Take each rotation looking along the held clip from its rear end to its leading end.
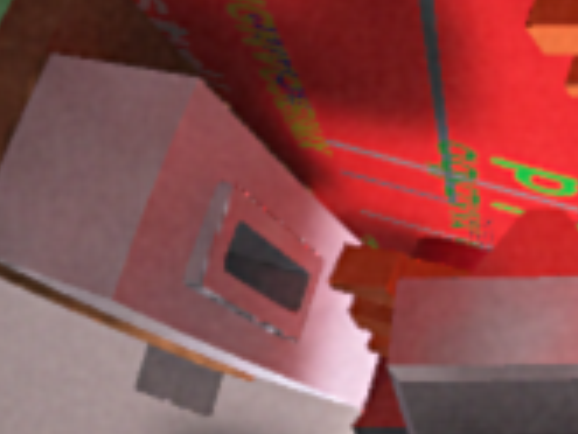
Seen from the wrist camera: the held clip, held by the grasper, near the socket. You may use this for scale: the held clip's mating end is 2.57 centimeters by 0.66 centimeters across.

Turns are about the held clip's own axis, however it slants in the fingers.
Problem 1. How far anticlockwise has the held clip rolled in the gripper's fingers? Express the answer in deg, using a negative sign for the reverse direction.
11
